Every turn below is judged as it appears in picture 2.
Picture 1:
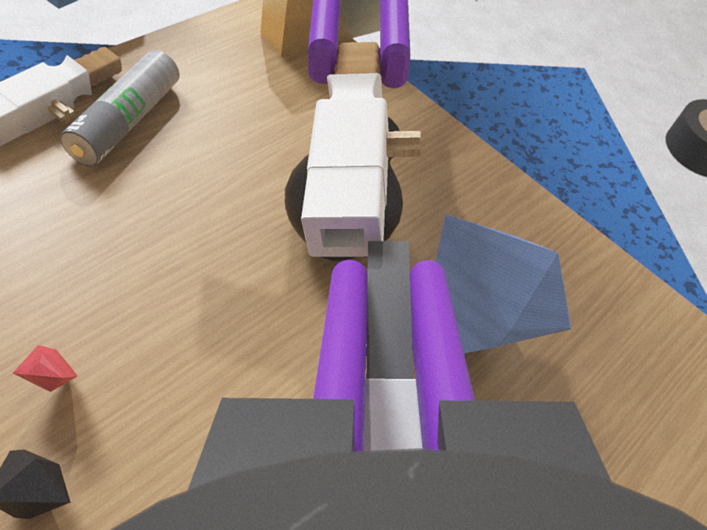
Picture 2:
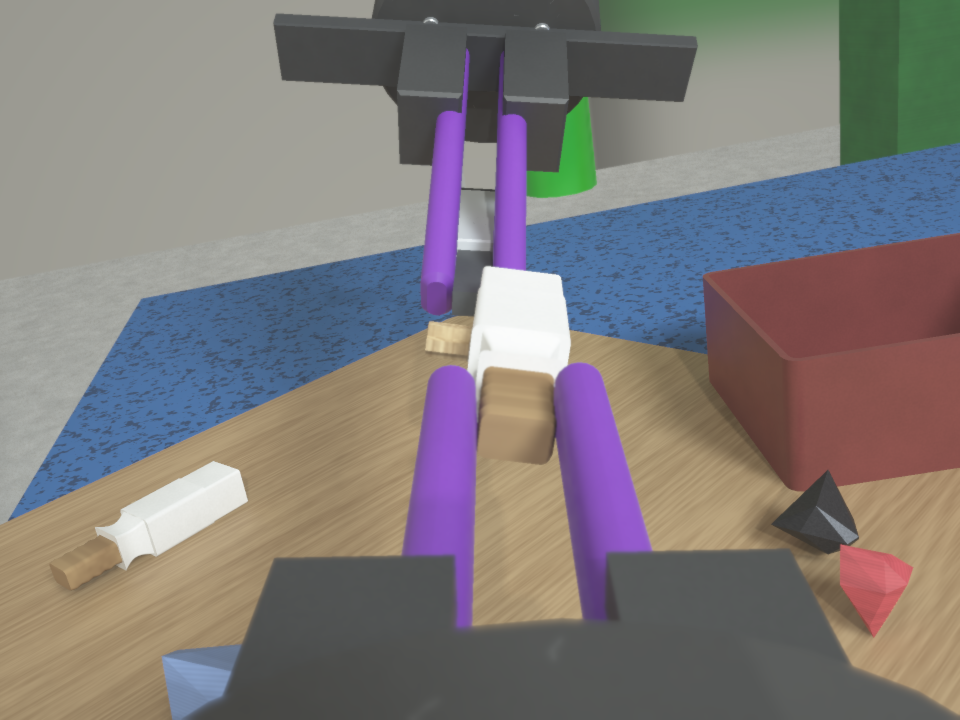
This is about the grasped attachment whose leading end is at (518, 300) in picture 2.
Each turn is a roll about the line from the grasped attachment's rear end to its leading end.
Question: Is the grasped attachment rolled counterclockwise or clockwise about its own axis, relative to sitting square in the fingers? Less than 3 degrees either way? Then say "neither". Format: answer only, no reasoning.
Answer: Clockwise
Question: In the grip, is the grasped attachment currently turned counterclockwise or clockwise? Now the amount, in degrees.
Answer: 8 degrees clockwise
